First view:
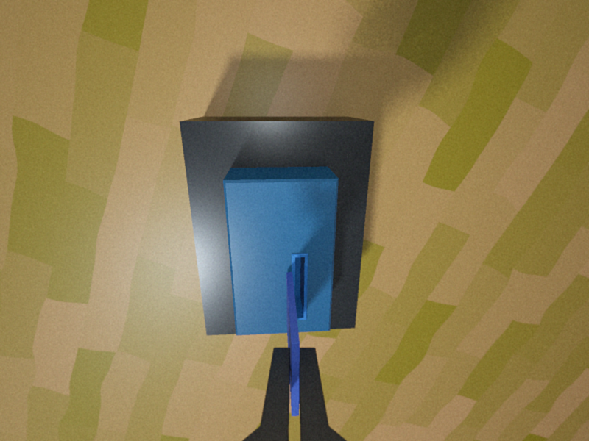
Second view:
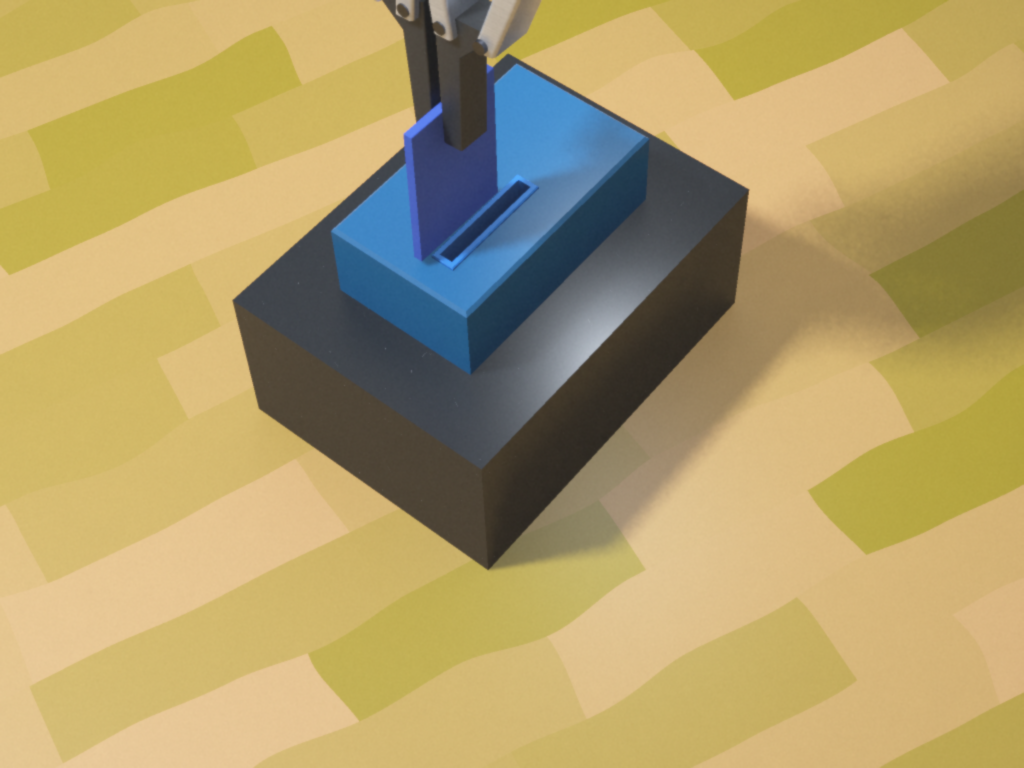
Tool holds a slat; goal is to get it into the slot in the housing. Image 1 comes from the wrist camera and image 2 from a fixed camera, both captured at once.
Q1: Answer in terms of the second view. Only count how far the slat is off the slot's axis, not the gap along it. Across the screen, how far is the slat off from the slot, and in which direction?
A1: 10 mm to the left
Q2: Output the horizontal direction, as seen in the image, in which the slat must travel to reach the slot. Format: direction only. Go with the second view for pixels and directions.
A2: right
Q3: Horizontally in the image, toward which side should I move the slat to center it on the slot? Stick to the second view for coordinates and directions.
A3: The right.
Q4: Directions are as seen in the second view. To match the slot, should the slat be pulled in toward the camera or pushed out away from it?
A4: Pushed out
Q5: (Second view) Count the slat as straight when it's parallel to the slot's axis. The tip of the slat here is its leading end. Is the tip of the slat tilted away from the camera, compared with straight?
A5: No
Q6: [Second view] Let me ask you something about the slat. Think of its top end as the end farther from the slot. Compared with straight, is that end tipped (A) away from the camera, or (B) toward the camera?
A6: A
